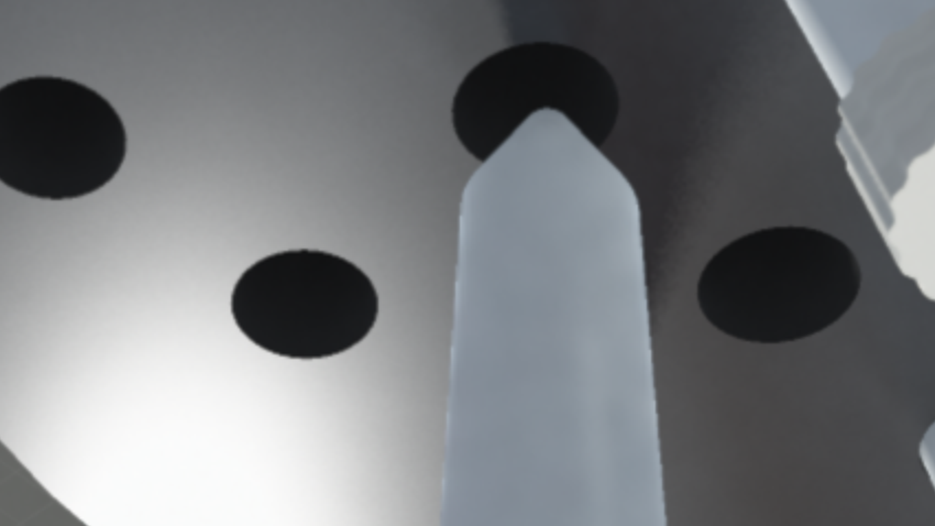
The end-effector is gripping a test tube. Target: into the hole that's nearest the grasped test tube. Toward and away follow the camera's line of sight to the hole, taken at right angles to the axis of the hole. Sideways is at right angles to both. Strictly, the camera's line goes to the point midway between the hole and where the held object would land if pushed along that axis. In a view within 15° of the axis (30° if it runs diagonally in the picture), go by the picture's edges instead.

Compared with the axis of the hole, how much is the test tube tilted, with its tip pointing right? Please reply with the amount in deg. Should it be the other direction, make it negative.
8

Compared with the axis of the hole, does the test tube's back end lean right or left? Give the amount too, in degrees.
8 deg left

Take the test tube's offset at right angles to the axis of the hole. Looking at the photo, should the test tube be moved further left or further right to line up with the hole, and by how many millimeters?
Further left, 1.1 mm

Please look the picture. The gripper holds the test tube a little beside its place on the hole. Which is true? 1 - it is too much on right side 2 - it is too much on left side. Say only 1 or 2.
1

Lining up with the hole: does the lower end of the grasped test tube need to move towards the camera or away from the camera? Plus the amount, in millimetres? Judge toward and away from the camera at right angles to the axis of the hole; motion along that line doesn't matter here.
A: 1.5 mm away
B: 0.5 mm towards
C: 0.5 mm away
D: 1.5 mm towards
D

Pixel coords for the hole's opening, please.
(534, 109)

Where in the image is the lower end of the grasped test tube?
(547, 125)

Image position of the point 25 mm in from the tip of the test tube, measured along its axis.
(548, 250)

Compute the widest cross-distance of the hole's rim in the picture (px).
168

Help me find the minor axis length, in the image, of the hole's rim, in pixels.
131

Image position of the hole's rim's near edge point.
(516, 44)

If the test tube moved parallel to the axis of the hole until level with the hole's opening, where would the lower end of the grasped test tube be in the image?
(545, 117)
